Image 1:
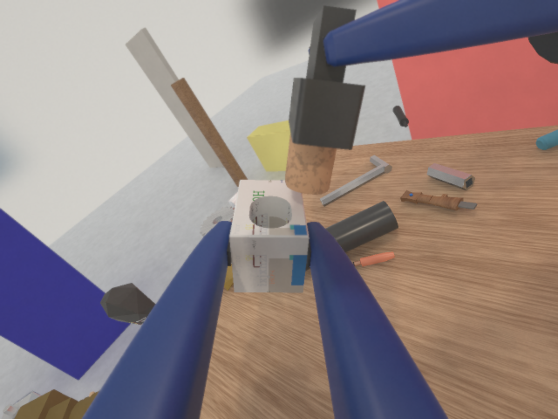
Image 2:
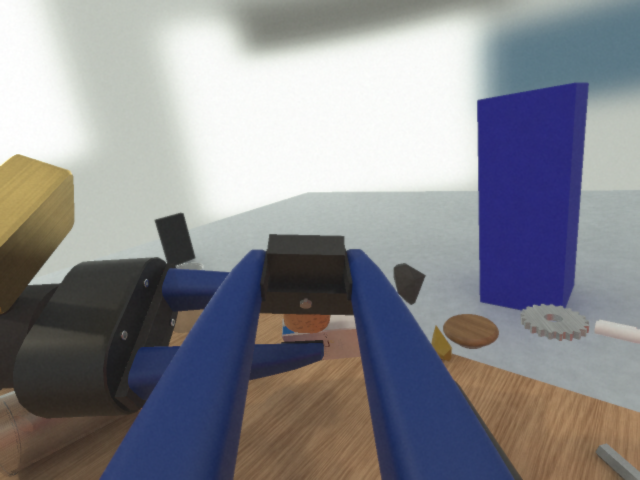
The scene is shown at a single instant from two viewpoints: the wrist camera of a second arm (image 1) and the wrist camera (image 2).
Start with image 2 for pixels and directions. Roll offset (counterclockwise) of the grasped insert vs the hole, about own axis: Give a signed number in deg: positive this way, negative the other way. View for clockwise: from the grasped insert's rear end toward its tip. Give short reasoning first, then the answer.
Across its tip, its midline runs from (284, 317) to (328, 318)
Matched to the hole, that would run from (284, 317) to (328, 317)
So it's rolled about 2° clockwise
=> -2
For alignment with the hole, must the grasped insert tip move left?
No
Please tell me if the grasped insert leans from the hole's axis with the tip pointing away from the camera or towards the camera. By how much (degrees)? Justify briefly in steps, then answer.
If it were straight, the grasped insert would be seen about 34° from end-on
It's seen about 27° from end-on
Its rear end leans 34 - 27 = 7° towards the camera, so its tip points away from the camera
=> Away, 7°
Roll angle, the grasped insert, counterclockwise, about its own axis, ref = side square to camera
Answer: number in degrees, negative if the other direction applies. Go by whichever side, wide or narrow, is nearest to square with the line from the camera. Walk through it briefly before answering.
Across its tip, its midline runs from (284, 317) to (328, 318)
Square to the camera, that would run from (284, 317) to (328, 317)
So it's rolled about 2° clockwise
=> -2
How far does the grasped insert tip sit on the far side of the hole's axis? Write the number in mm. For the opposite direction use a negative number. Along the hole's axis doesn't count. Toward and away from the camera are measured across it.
-13.7
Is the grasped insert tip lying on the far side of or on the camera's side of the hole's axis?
Camera's side
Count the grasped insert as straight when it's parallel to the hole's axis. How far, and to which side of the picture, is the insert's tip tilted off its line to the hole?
9° to the left
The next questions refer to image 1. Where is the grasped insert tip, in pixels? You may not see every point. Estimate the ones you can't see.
(306, 184)
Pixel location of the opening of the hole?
(270, 210)
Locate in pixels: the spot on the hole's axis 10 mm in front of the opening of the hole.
(270, 191)
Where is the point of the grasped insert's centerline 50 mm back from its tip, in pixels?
(327, 45)
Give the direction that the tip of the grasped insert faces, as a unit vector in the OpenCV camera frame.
[-0.11, 0.91, 0.40]
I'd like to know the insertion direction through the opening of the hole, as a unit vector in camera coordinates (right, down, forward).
[-0.02, 0.83, 0.56]
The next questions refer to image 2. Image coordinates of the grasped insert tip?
(306, 317)
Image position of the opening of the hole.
(312, 308)
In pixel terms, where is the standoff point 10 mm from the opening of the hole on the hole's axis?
(309, 298)
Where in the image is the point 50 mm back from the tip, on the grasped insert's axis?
(306, 257)
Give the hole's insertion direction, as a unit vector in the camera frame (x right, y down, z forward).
[0.16, 0.70, 0.70]
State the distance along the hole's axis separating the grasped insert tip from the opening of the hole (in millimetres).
13.8 mm
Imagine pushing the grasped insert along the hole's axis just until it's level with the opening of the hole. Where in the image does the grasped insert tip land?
(311, 331)
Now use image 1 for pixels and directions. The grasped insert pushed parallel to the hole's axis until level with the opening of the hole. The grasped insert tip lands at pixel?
(303, 212)
